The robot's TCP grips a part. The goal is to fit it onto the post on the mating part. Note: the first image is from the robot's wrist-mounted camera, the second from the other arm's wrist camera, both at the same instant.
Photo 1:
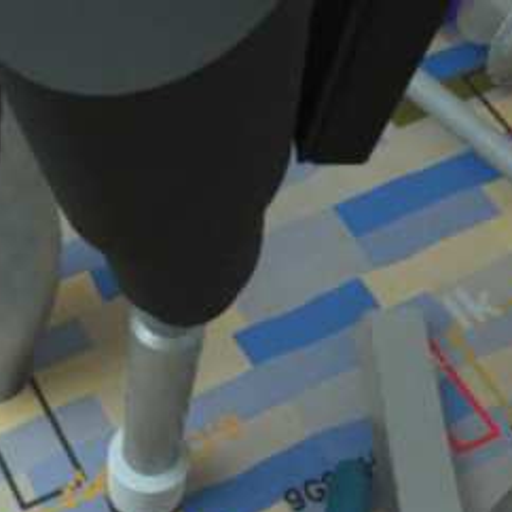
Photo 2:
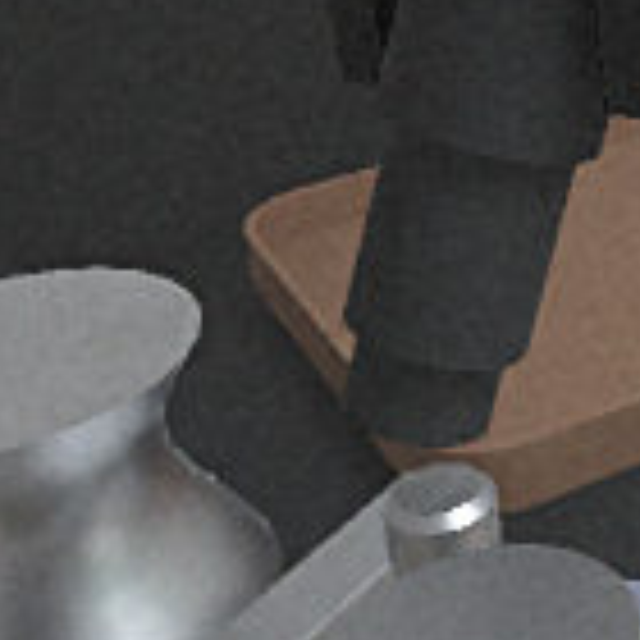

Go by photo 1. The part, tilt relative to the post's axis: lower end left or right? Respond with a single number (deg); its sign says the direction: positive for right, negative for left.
7

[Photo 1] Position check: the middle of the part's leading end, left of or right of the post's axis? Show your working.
Lower end at (188, 272), post at (169, 312)
Gap along the axis ≈ 11.1 mm
Pushed straight on, it lands at (181, 311)
Its miss has a component of 11.8 px right
Scale that way ≈ 5.2 px/mm
Offset = 11.8 / 5.2 = 2.3 mm
Final answer: Right

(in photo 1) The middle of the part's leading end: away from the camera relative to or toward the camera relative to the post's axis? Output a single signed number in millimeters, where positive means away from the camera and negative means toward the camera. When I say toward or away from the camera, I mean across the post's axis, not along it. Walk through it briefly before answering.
Photo 1: lower end at (188, 272), post at (169, 312)
Photo 2: lower end at (415, 414), post at (437, 488)
Let g be the gap along the axis, d the offset away from photo 1's camera, and s the offset to the right in photo 1
s ≈ 2.3 mm
In photo 1 it looks 7.0 mm out along the axis: 0.61 g + 0.79 d - 0.01 s = 7.0
In photo 2 it looks 10.1 mm out along the axis: 0.84 g - 0.33 d + 0.44 s = 10.1
Solving: g = 11.0 mm, d = 0.4 mm
Final answer: 0.4

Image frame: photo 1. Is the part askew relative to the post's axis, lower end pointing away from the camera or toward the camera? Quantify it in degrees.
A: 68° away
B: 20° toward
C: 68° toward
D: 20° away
D
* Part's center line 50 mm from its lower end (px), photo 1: (160, 99)
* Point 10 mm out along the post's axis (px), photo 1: (174, 276)
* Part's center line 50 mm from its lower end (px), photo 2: (505, 59)
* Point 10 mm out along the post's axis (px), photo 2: (429, 424)
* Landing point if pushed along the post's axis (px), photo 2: (424, 484)
